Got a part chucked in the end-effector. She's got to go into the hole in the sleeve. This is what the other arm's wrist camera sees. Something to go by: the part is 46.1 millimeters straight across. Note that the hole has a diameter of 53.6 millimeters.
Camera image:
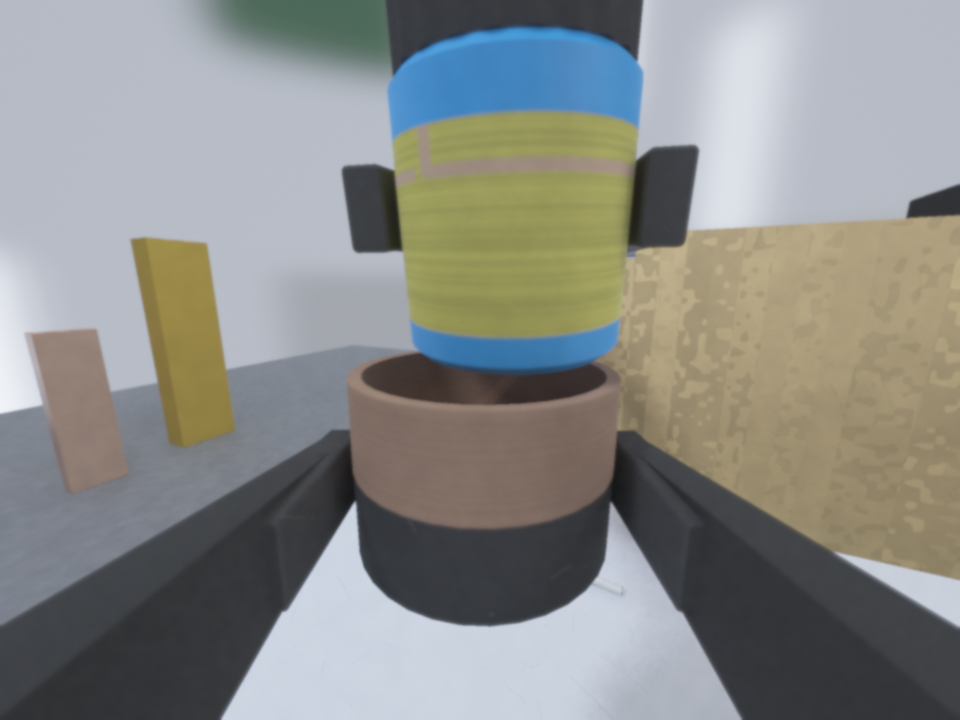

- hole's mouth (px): (484, 368)
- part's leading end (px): (513, 341)
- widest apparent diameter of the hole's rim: 245 px
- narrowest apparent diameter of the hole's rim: 56 px
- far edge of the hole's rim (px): (487, 348)
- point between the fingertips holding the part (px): (506, 204)
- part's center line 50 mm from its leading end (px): (512, 85)
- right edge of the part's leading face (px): (603, 340)
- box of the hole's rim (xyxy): [361, 349, 607, 405]
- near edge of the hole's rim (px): (477, 405)
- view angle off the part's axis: 73°
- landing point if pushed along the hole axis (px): (512, 365)
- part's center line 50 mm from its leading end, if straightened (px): (518, 100)
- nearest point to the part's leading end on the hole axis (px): (484, 343)
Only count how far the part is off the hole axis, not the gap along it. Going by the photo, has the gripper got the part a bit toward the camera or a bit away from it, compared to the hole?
A bit away from the camera, 3.6 mm.
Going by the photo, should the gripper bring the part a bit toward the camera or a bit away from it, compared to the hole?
A bit toward the camera, 3.6 mm.
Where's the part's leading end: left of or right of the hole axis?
right
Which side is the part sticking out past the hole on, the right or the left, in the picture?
right
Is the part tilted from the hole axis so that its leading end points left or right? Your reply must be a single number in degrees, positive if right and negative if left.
2
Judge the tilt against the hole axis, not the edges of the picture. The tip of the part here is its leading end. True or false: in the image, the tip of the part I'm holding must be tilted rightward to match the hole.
False
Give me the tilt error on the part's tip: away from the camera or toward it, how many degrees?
Away from the camera, 8°
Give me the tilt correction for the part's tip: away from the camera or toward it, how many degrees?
Toward the camera, 8°
